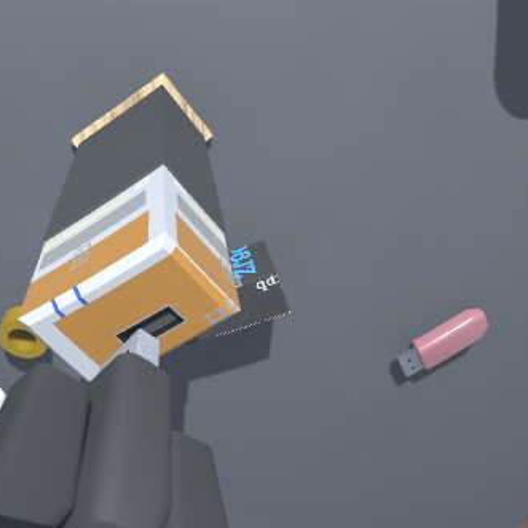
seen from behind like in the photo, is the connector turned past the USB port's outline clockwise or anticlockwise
anticlockwise
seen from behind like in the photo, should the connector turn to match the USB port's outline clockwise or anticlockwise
clockwise
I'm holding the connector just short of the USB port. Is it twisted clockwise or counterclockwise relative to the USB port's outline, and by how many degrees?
Counterclockwise, 14 degrees.
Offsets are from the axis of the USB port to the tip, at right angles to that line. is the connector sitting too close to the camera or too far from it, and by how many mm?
too far from the camera, 3.3 mm
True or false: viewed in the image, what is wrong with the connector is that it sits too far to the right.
False
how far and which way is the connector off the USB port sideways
3.5 mm left
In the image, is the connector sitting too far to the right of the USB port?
No
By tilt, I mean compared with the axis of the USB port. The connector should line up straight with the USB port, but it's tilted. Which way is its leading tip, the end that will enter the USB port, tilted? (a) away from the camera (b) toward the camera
a
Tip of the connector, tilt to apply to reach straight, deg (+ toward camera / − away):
10°
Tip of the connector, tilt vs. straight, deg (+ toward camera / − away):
-10°
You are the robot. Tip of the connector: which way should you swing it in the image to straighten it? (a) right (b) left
b
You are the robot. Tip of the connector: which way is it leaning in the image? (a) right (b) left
a
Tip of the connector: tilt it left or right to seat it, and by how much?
Left by 2°
